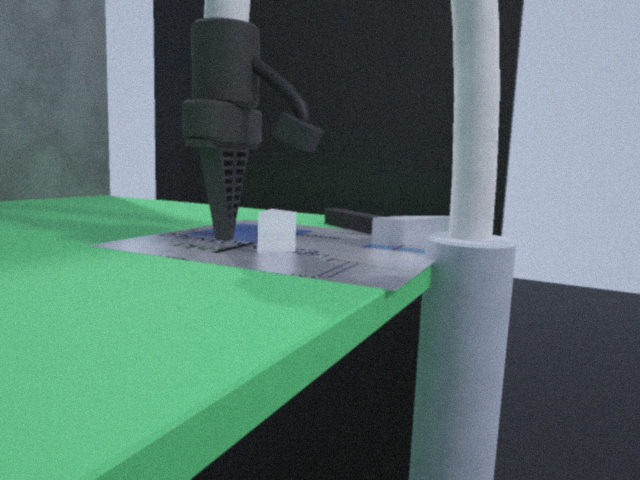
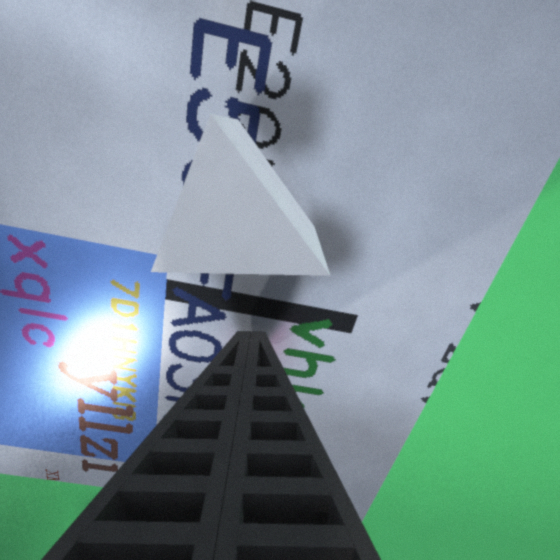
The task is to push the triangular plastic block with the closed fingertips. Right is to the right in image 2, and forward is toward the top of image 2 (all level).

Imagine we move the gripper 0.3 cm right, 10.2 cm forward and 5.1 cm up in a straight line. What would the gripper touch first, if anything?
The triangular plastic block
